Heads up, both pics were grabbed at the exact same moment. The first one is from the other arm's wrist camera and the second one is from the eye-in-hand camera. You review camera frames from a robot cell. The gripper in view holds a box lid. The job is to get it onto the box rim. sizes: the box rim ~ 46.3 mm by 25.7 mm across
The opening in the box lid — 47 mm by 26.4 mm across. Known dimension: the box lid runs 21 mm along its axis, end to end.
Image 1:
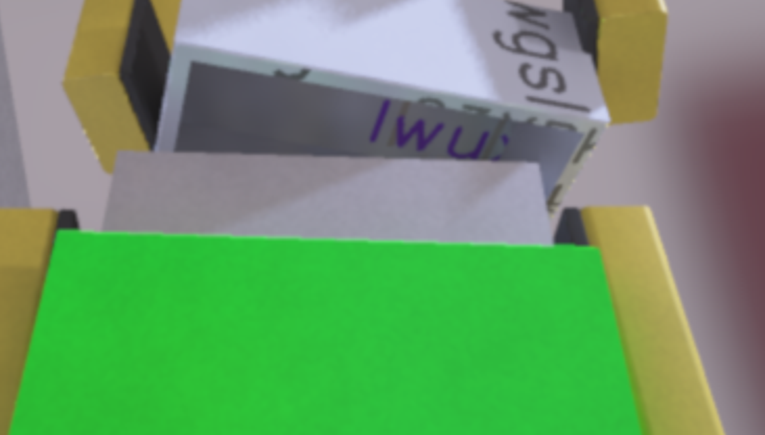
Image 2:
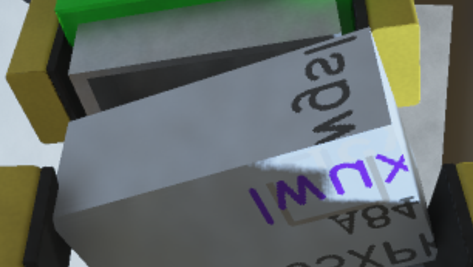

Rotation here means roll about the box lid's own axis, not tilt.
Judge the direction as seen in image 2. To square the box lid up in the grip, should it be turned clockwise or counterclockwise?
clockwise

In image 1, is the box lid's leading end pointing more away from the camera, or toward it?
toward

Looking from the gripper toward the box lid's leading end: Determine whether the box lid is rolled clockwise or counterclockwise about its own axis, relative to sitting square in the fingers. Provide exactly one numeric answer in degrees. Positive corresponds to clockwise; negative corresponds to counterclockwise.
-23

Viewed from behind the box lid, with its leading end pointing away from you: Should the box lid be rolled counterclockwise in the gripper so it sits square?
no

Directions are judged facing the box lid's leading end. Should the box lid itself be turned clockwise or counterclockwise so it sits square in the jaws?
counterclockwise
